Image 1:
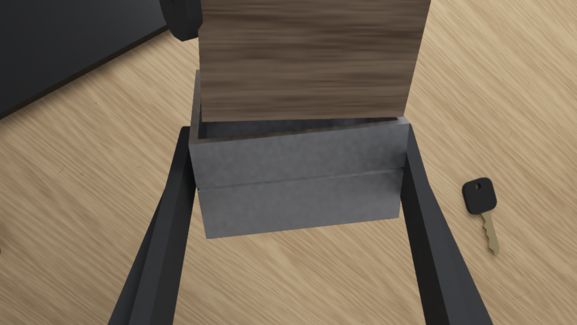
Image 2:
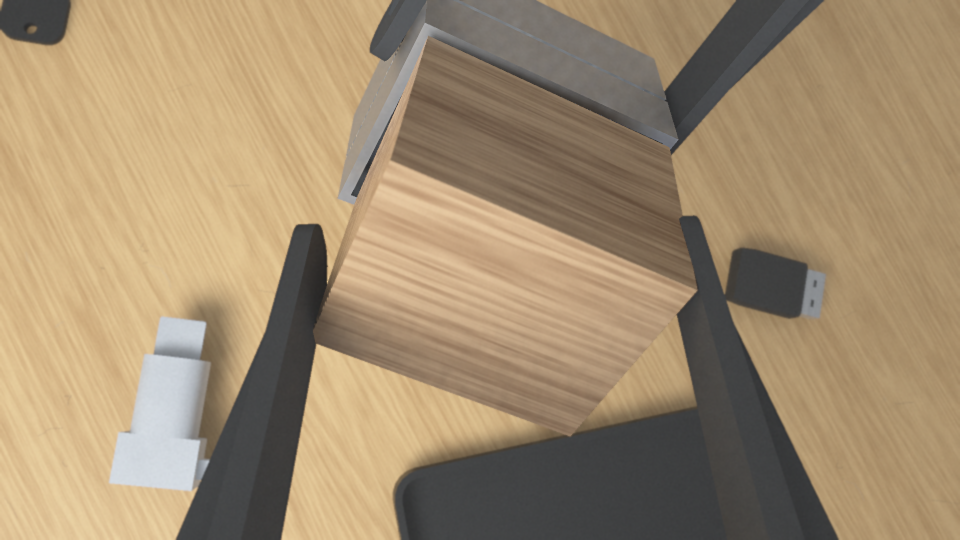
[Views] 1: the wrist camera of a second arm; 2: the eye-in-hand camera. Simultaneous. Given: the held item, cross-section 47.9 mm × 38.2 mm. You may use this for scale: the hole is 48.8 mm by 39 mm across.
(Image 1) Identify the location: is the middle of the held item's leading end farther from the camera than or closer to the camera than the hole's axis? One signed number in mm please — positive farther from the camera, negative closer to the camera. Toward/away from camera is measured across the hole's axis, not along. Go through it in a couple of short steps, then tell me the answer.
Image 1: leading end at (292, 81), hole at (290, 93)
Image 2: leading end at (506, 174), hole at (502, 170)
Let g be the gap along the axis, d the offset away from image 1's camera, and s the offset to the right in image 1
s ≈ 0.8 mm
In image 1 it looks 3.0 mm out along the axis: 0.89 g + 0.45 d = 3.0
In image 2 it looks 0.7 mm across the axis (right is positive): -0.58 d - 0.82 s = 0.7
Solving: g = 4.6 mm, d = -2.3 mm
Answer: -2.3
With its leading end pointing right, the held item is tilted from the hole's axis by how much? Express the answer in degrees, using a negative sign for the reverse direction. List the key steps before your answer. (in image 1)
Leading end at (292, 81)
20 mm back along its center line: (298, 6)
If it were straight, that would be at (289, 5)
The difference has a component of 9.2 px right
At about 4.16 px/mm, that's 9.2 / 4.16 = 2.2 mm
Its rear end leans asin(2.2 / 20) = 6° that way, so its leading end points left
Answer: -6
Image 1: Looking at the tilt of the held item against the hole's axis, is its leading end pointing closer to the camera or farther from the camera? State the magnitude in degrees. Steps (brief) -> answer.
If it were straight, the held item would be seen about 65° from end-on
It's seen about 63° from end-on
Its rear end leans 65 - 63 = 2° closer to the camera, so its leading end points farther from the camera
Answer: Farther, 2°
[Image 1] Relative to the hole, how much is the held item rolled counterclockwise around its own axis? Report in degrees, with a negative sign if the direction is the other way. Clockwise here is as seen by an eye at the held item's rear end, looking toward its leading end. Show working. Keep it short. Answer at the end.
Across its leading end, its midline runs from (200, 82) to (379, 80)
Matched to the hole, that would run from (200, 81) to (380, 82)
So it's rolled about 3° counterclockwise
Answer: +3
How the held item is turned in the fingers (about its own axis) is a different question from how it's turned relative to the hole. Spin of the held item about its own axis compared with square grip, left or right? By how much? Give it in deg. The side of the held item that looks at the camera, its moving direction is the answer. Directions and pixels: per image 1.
Left, 26°
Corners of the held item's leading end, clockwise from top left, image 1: (199, 52), (359, 51), (403, 117), (202, 122)
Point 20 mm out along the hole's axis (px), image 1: (286, 21)
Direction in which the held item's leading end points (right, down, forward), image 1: [-0.07, 0.80, 0.59]
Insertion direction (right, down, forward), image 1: [0.04, 0.82, 0.57]
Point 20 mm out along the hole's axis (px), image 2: (504, 238)
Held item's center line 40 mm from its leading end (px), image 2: (492, 317)
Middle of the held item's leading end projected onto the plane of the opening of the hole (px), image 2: (505, 160)
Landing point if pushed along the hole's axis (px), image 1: (293, 97)
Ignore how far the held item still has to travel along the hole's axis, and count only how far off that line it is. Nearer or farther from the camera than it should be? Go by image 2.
nearer
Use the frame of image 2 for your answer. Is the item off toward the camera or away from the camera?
toward the camera
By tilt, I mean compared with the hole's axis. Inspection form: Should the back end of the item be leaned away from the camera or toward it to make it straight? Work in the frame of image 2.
The back end should be leaned 5° away from the camera.
